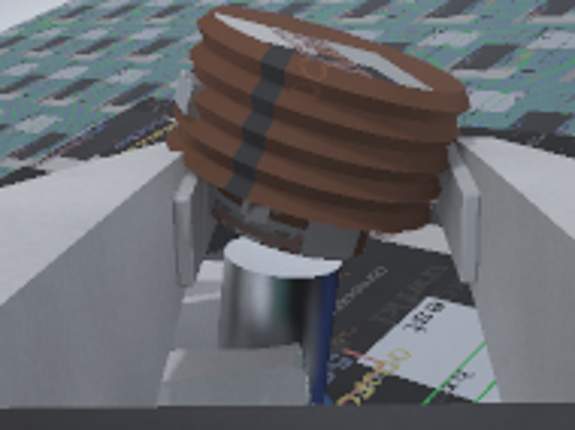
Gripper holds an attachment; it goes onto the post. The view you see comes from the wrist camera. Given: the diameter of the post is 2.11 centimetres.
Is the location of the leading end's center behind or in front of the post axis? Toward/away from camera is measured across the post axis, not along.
in front

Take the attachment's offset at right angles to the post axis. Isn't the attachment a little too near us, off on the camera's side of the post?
Yes

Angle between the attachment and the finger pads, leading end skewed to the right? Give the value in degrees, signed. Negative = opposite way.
-18

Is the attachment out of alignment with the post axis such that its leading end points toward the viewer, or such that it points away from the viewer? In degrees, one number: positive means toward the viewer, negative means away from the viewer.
0

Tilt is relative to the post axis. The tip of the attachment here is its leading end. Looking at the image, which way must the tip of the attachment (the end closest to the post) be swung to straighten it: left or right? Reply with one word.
right

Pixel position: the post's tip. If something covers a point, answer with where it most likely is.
(283, 254)

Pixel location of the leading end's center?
(285, 223)

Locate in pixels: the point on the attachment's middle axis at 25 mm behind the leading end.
(331, 72)

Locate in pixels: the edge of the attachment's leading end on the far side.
(288, 198)

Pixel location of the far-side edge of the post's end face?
(285, 235)

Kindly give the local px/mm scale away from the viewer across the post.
2.0

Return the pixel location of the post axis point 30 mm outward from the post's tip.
(300, 91)

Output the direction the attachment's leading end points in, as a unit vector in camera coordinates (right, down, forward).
[-0.29, 0.92, 0.27]

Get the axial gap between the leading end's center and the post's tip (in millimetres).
12.5 mm

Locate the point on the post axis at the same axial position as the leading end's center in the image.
(290, 188)

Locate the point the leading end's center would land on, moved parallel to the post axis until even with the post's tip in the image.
(277, 296)
